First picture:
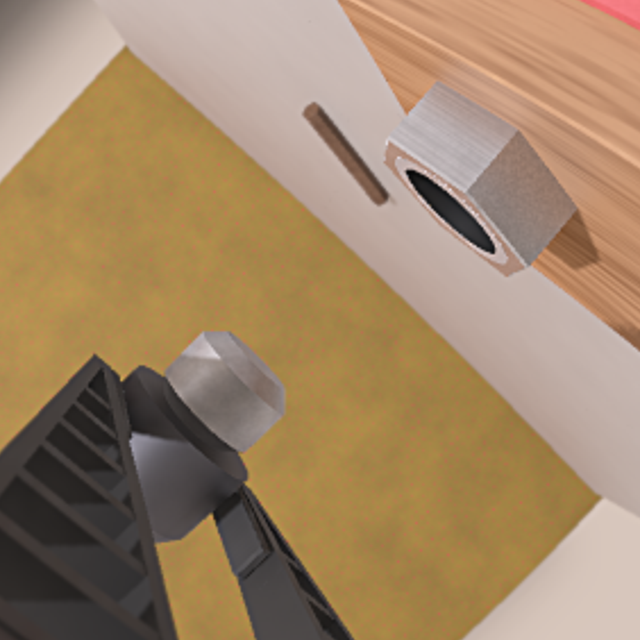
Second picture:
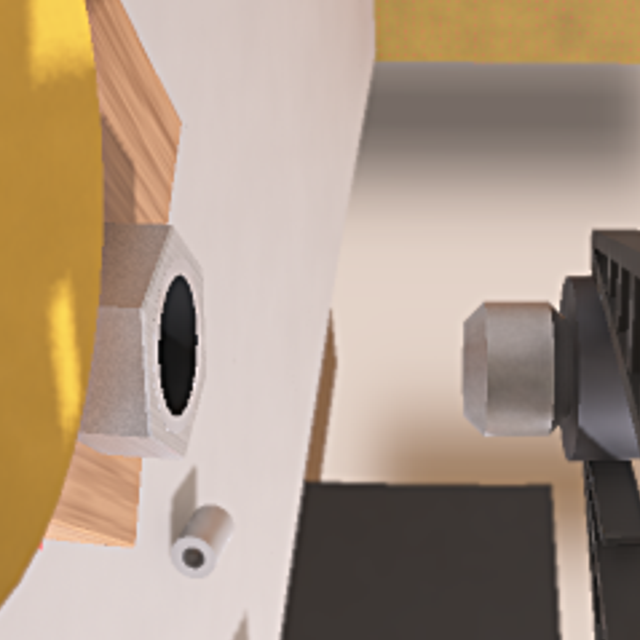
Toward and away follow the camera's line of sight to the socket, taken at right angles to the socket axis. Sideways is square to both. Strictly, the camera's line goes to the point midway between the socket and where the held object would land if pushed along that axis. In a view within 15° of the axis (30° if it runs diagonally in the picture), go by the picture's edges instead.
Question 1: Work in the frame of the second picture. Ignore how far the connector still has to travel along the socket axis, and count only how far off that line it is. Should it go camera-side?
Yes.
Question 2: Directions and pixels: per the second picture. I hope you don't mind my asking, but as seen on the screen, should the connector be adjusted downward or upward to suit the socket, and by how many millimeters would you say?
Upward, 2.1 mm
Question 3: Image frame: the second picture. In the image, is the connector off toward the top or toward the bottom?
Bottom
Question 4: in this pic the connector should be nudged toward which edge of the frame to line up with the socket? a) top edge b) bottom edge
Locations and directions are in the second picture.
a
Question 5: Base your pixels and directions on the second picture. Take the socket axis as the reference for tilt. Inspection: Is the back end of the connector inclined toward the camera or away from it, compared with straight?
The back end is inclined 2° away from the camera.
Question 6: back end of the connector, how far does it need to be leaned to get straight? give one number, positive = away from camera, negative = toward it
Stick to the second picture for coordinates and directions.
-2°
